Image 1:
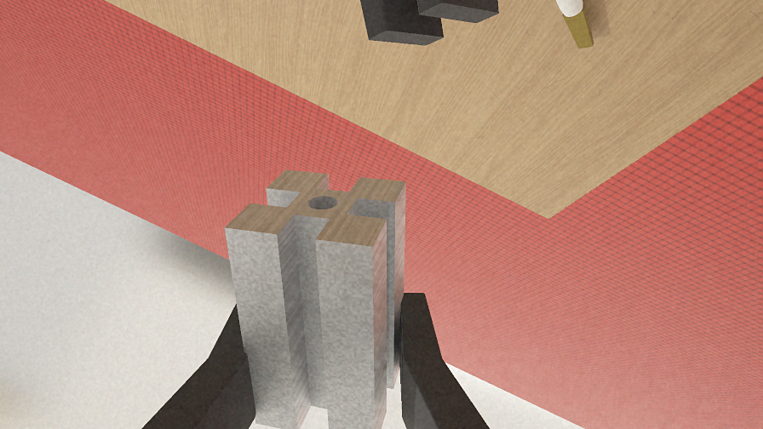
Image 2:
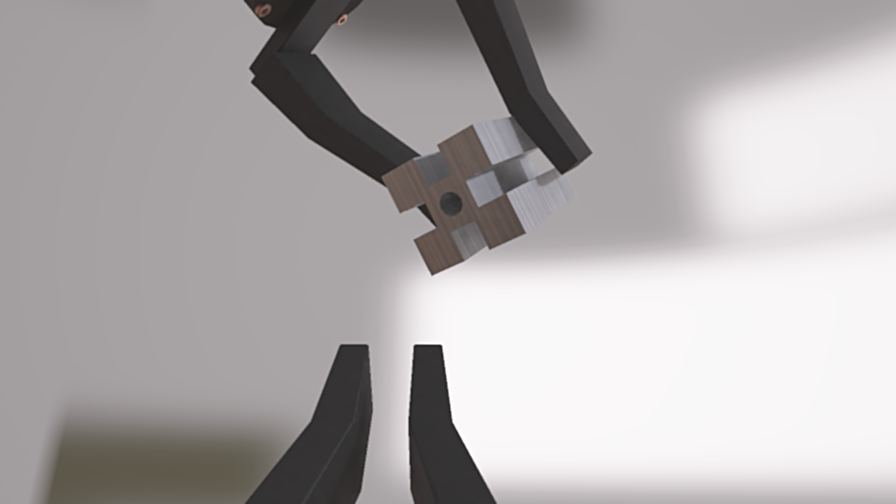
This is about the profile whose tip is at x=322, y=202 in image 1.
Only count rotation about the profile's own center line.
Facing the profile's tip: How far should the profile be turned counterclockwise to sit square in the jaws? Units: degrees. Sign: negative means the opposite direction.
14
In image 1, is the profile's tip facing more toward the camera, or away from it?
Toward
